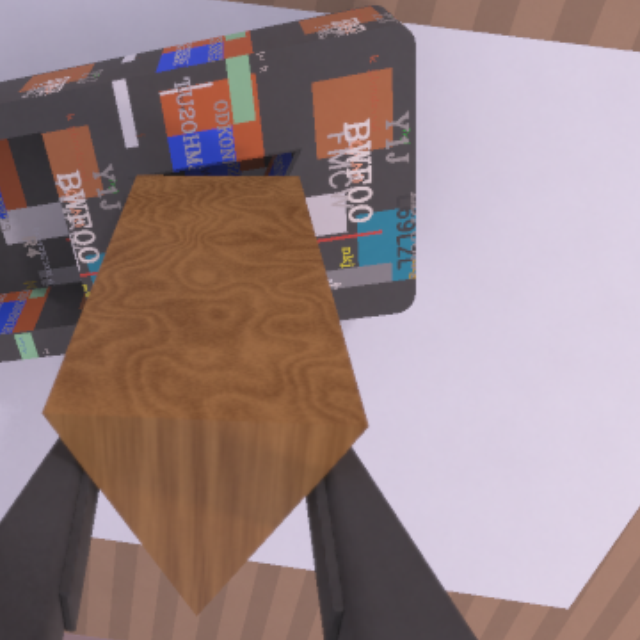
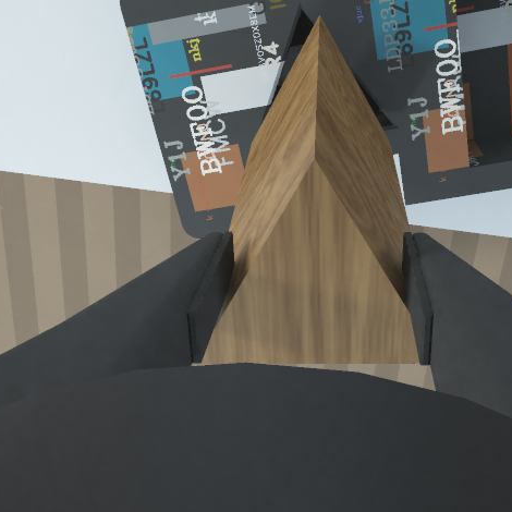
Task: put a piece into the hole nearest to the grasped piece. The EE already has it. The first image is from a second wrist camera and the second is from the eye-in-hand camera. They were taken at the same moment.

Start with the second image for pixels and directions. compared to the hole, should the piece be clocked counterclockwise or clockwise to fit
counterclockwise
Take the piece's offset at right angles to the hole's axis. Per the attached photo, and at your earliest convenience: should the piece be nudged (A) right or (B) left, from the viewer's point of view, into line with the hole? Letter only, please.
B
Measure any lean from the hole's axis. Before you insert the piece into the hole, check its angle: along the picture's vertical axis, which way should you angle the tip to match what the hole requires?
Down
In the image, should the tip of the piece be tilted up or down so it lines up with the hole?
down
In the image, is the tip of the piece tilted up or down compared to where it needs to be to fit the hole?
up
